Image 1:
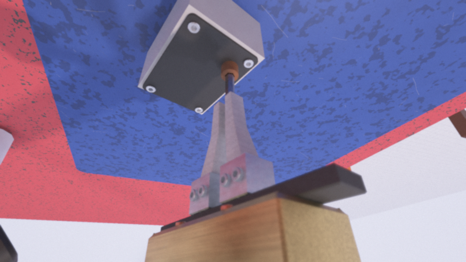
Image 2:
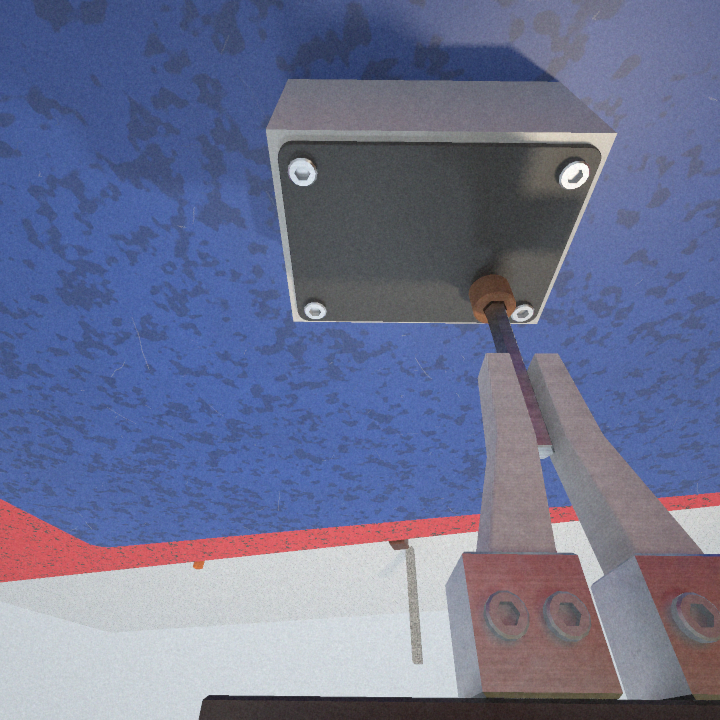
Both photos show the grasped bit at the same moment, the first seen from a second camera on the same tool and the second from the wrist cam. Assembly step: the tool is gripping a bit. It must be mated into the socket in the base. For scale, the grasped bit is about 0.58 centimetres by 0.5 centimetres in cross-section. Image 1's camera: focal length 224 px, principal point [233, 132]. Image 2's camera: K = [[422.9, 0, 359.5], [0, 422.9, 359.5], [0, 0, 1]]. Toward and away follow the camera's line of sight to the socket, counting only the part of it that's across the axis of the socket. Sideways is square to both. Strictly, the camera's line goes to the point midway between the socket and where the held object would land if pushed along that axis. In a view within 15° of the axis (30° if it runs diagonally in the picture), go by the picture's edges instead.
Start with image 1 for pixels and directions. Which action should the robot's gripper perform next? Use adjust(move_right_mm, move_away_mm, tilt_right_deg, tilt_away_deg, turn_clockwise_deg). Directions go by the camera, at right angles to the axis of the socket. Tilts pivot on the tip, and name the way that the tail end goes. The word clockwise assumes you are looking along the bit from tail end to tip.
adjust(0.0, 0.0, 0, 0, 0)
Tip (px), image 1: [229, 76]
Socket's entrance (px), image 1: [229, 76]
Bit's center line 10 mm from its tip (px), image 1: [229, 88]
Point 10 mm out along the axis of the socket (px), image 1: [229, 87]
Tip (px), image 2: [495, 310]
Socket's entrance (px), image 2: [494, 309]
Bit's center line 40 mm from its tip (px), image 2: [535, 436]
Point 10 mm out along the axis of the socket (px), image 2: [503, 334]
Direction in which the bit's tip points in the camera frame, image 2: [0.01, -0.73, 0.68]
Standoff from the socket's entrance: 0.4 mm
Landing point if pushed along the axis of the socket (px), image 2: [494, 309]
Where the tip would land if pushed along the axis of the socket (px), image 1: [229, 76]
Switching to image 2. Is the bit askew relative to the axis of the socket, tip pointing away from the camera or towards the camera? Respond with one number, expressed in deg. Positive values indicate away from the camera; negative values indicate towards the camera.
0
